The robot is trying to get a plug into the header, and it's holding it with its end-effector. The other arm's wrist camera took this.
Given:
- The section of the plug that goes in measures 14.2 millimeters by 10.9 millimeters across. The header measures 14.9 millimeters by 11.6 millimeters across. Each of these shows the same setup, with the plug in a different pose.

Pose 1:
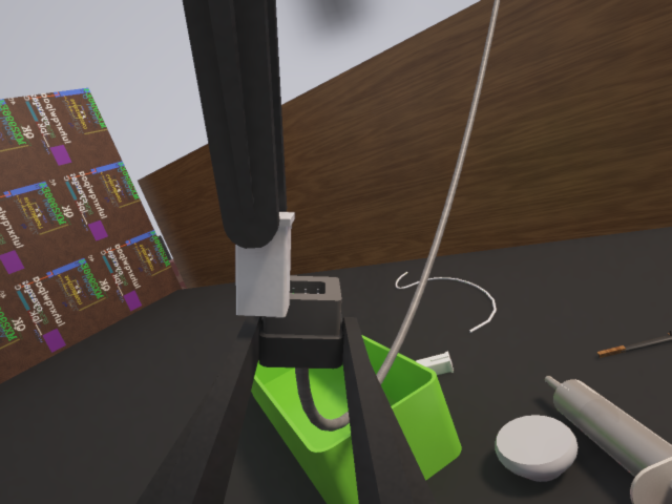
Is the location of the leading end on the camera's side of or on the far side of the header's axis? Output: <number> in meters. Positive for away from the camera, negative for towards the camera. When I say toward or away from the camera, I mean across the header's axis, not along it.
-0.020
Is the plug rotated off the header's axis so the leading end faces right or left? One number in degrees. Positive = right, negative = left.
-0.2
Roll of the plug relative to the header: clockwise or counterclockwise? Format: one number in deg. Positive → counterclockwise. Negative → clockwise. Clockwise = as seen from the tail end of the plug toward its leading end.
-3.0
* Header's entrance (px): [303, 287]
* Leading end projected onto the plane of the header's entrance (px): [263, 311]

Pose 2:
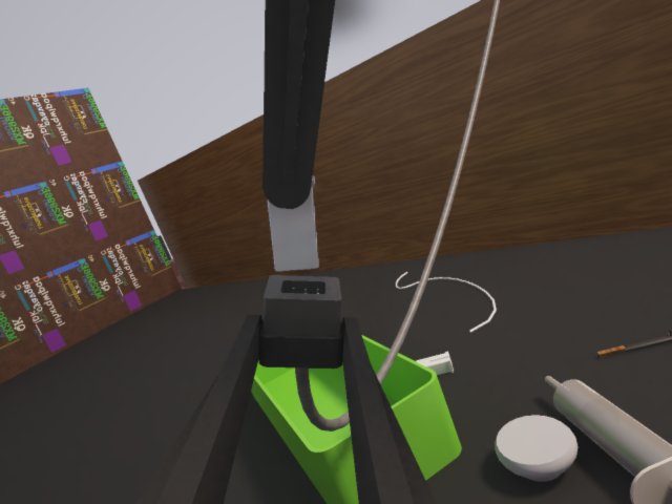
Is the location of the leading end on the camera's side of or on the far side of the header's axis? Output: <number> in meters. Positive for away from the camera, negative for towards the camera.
0.000
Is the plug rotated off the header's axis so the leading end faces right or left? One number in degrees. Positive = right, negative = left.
6.6
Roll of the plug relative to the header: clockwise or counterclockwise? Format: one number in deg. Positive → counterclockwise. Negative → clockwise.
0.0
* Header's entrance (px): [303, 287]
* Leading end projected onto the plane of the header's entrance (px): [296, 287]

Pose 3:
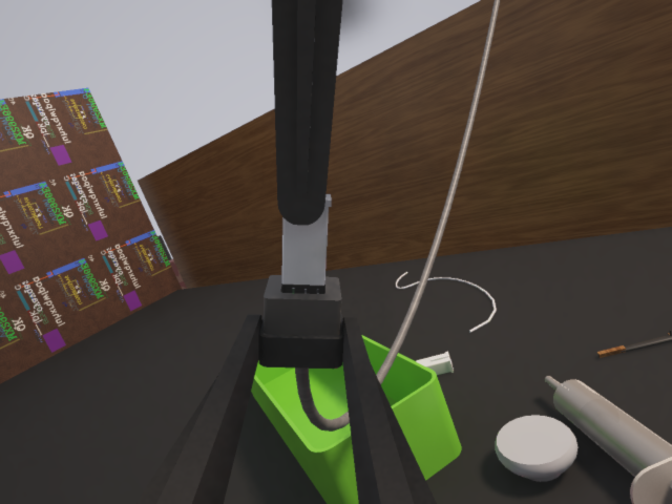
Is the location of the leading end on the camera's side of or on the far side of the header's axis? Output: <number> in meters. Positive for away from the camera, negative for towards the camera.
0.000
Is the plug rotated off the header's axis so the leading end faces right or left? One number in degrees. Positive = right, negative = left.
0.0
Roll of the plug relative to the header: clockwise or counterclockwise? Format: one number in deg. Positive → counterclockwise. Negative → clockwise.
0.0
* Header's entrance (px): [303, 287]
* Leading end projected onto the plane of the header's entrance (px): [303, 287]

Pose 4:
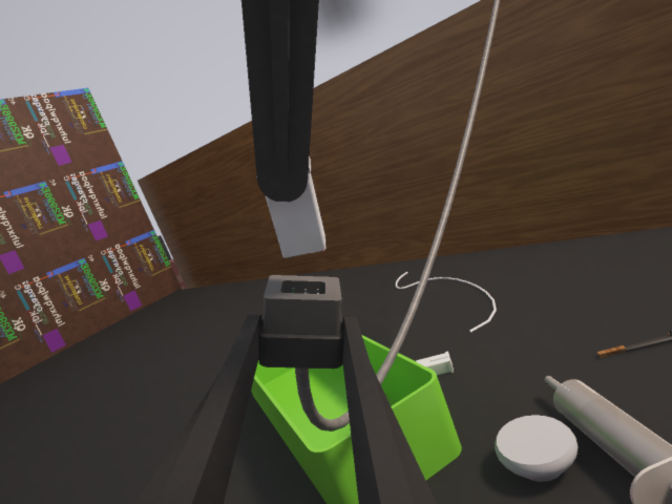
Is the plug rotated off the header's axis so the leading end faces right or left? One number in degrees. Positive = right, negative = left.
14.4
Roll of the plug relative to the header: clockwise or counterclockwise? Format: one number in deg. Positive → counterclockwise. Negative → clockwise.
0.0
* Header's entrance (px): [303, 287]
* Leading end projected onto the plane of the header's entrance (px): [303, 287]

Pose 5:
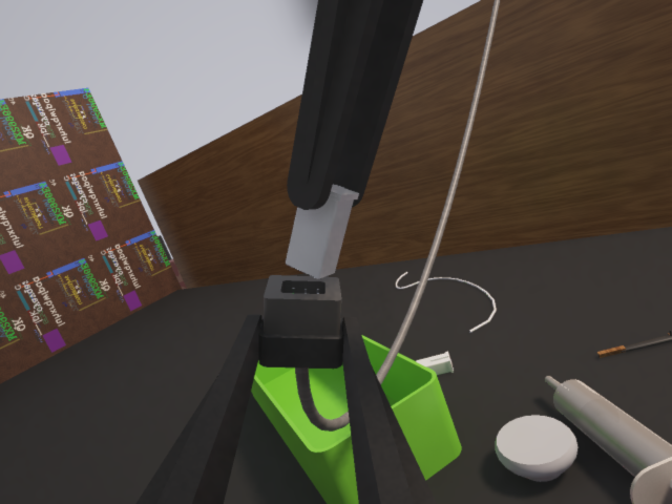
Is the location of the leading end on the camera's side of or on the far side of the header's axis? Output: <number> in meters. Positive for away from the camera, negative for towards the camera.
0.000
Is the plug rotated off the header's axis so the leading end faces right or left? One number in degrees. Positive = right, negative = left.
-10.7
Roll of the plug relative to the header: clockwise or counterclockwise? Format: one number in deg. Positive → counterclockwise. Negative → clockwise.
-33.2
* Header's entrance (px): [303, 287]
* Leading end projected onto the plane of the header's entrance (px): [309, 287]

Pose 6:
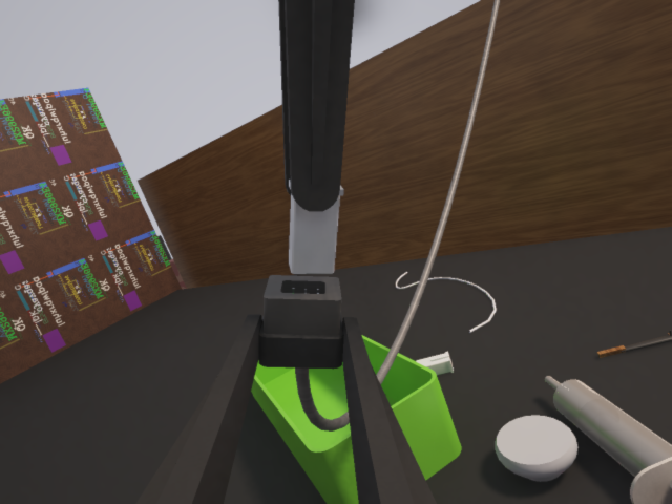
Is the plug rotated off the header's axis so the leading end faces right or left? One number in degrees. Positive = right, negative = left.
-1.1
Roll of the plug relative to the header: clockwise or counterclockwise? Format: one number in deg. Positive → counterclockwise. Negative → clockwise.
9.0
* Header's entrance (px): [303, 287]
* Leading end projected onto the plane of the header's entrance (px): [310, 287]

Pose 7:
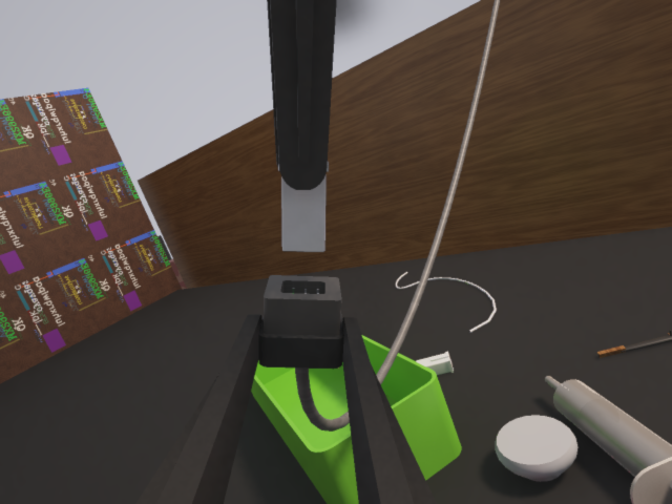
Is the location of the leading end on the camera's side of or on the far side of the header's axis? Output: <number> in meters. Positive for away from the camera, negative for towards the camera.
0.004
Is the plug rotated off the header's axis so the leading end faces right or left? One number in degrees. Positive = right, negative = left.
1.7
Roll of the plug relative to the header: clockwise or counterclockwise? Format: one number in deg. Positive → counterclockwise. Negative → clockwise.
-0.4
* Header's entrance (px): [303, 287]
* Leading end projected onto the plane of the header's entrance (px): [303, 282]

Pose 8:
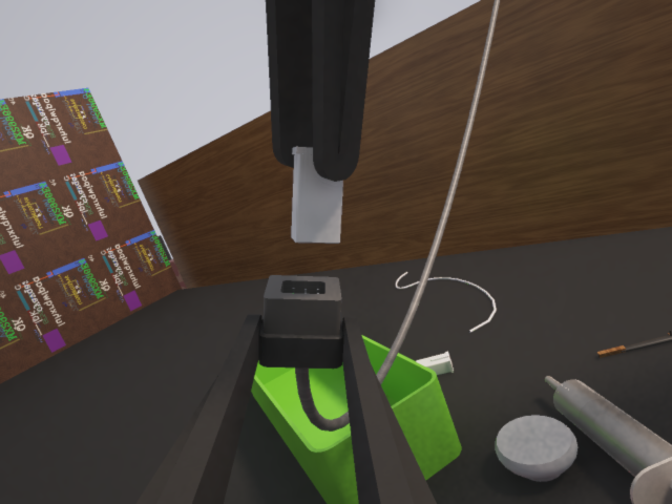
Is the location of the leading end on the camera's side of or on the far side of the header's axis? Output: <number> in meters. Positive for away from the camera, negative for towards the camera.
-0.005
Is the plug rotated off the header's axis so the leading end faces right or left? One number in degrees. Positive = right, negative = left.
-0.5
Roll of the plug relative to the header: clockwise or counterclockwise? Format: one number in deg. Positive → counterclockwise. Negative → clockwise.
10.0
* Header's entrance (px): [303, 287]
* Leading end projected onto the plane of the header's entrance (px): [313, 292]
